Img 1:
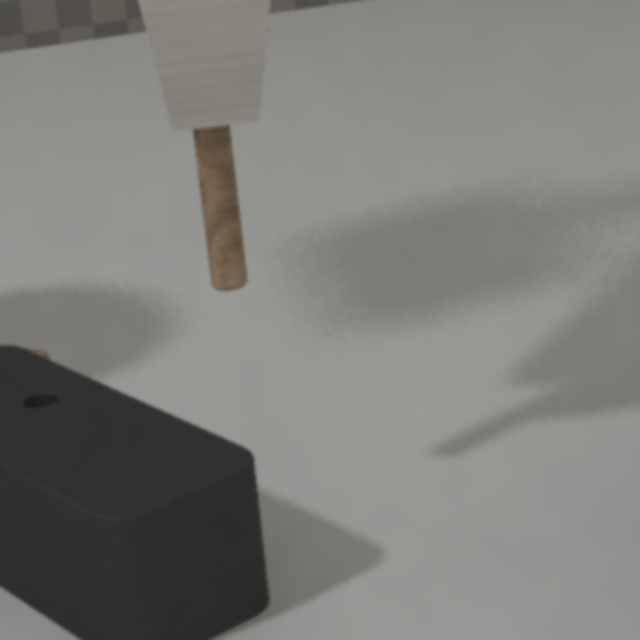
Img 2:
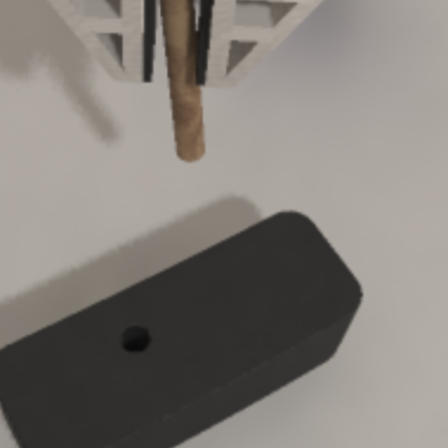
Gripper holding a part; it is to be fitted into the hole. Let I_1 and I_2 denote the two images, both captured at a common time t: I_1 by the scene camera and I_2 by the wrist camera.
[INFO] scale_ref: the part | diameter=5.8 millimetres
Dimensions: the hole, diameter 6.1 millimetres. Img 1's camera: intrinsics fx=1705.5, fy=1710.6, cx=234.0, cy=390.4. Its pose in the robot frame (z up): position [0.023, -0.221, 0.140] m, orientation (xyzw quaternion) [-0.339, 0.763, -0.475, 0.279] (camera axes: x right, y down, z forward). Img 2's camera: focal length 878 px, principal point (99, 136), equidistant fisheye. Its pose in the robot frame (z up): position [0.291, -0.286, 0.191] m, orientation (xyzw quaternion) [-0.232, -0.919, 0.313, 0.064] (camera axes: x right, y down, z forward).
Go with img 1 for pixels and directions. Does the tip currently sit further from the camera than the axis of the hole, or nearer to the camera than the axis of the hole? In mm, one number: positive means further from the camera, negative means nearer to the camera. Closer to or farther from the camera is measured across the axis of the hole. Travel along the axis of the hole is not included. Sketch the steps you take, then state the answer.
Img 1: tip at (230, 287), hole at (40, 399)
Img 2: tip at (190, 152), hole at (135, 338)
Let g be the gap along the axis, d the offset away from img 1's camera, and s the offset to the right in img 1
s ≈ 33.0 mm
In img 1 it looks 12.8 mm out along the axis: 0.92 g + 0.38 d - 0.02 s = 12.8
In img 2 it looks 10.5 mm across the axis (right is positive): -1.0 d + 0.04 s = 10.5
Solving: g = 18.4 mm, d = -9.2 mm
Answer: -9.2
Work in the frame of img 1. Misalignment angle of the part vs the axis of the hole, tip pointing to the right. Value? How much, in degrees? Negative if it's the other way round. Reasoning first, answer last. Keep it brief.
Tip at (230, 287)
20 mm back along its center line: (215, 162)
If it were straight, that would be at (216, 165)
The difference has a component of 0.1 px to the right
At about 6.45 px/mm, that's 0.1 / 6.45 = 0.0 mm
Its back end leans asin(0.0 / 20) = 0° that way
Answer: 0
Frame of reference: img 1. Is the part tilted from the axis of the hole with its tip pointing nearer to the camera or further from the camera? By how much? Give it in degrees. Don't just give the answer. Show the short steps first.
Tip at (230, 287)
20 mm back along its center line: (215, 162)
If it were straight, that would be at (216, 165)
The difference has a component of 3.8 px further from the camera
At about 1.8 px/mm, that's 3.8 / 1.8 = 2.1 mm
Its back end leans asin(2.1 / 20) = 6° that way, so its tip points nearer to the camera
Answer: 6 deg nearer
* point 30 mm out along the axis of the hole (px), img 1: (12, 228)
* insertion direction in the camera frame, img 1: [0.10, 0.91, 0.39]
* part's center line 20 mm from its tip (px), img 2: (185, 87)
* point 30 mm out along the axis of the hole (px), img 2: (136, 266)
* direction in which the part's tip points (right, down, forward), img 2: [0.13, 0.61, 0.78]
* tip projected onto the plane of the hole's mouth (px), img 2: (185, 202)
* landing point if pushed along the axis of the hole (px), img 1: (242, 394)
